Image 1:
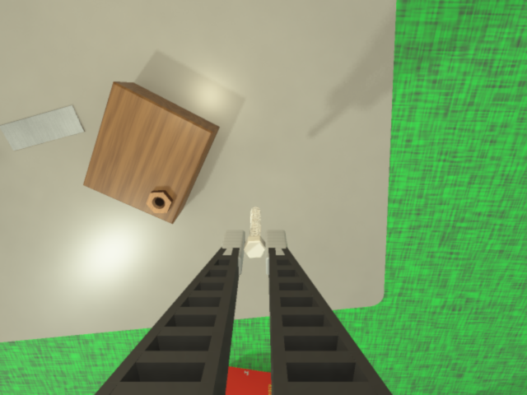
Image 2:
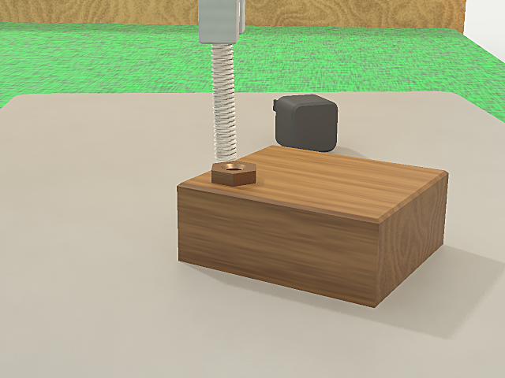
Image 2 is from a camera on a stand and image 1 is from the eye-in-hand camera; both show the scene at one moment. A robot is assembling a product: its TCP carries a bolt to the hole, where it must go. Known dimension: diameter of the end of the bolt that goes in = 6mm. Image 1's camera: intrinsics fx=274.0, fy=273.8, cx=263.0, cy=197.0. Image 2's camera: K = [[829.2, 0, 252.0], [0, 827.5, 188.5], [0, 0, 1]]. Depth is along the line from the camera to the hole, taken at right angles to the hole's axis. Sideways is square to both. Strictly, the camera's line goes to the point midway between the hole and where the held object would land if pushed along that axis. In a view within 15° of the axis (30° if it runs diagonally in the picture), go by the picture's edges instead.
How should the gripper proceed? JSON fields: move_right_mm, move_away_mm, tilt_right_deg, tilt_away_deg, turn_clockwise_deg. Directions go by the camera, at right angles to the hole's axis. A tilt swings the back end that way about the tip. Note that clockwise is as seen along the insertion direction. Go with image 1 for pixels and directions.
{"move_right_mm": -57.5, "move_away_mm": 35.3, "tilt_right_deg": -2, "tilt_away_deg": -1, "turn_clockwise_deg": 0}
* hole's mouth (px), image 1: [158, 202]
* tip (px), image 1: [255, 211]
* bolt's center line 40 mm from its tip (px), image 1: [254, 247]
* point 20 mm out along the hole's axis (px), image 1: [147, 215]
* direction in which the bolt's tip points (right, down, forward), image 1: [-0.02, -0.39, 0.92]
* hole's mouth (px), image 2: [233, 166]
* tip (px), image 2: [225, 157]
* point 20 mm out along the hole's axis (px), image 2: [233, 110]
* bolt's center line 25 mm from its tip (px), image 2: [222, 63]
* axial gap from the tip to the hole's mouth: 21 mm
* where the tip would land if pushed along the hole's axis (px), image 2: [226, 233]
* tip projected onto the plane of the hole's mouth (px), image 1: [256, 198]
